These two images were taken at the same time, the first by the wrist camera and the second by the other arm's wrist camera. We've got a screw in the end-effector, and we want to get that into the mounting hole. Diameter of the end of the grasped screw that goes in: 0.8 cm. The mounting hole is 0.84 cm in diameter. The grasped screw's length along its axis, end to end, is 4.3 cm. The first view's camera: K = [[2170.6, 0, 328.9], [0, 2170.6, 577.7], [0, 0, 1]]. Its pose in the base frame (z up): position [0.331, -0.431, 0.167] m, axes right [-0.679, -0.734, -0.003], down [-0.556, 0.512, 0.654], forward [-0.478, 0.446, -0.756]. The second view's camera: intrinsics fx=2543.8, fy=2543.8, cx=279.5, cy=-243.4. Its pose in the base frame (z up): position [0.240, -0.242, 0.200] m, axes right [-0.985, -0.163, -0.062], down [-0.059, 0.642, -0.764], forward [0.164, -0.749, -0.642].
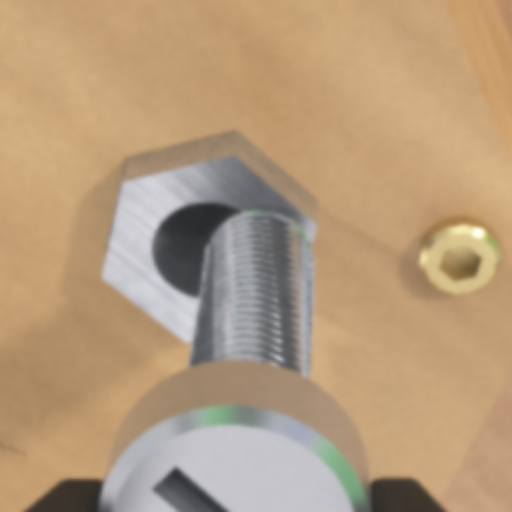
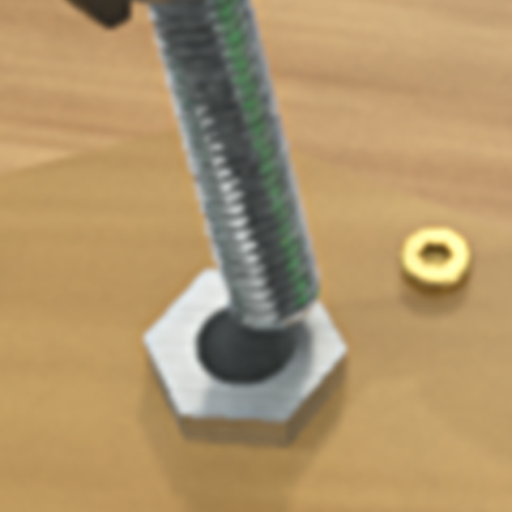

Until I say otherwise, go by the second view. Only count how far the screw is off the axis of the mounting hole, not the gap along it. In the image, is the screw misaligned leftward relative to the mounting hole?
No
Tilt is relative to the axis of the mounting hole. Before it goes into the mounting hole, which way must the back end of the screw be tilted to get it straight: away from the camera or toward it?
The back end must be tilted 10° toward the camera.
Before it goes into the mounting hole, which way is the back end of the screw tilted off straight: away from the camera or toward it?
The back end is tilted 10° away from the camera.
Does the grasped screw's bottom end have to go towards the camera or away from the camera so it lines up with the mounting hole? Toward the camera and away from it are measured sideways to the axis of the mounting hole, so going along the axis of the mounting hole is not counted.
Towards
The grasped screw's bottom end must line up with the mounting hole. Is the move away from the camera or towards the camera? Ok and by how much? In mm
Towards, 2.7 mm
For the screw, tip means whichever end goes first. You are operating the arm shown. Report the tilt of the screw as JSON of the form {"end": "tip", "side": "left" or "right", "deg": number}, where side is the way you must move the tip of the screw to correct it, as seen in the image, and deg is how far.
{"end": "tip", "side": "left", "deg": 6}
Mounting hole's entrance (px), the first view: (208, 251)
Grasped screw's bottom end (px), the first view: (260, 259)
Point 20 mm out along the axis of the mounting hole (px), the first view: (195, 414)
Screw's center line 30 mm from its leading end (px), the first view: (243, 436)
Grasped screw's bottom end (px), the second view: (275, 297)
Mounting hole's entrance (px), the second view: (244, 343)
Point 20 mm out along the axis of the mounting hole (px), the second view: (226, 182)
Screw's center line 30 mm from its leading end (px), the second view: (200, 5)
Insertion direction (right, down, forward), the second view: [0.06, 0.76, 0.64]
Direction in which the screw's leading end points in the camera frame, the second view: [0.19, 0.85, 0.50]
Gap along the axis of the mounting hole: 2.1 mm
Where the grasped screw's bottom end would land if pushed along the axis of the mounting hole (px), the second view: (276, 313)
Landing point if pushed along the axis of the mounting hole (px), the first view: (261, 243)
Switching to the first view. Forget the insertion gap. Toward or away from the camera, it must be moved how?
Away from the camera
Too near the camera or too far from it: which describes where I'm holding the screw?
Too near the camera.
